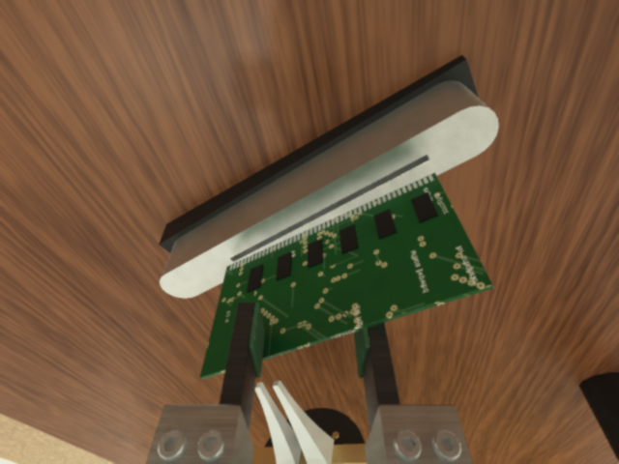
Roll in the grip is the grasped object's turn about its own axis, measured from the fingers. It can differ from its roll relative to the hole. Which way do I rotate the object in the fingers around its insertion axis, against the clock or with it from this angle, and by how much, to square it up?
With the clock, 31°
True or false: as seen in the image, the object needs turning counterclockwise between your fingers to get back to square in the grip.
False
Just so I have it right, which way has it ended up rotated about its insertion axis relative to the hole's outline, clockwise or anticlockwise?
Clockwise
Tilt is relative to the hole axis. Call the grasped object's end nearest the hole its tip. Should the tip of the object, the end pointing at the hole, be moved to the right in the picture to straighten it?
No
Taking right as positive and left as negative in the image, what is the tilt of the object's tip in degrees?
2°
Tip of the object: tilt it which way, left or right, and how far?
2° to the left
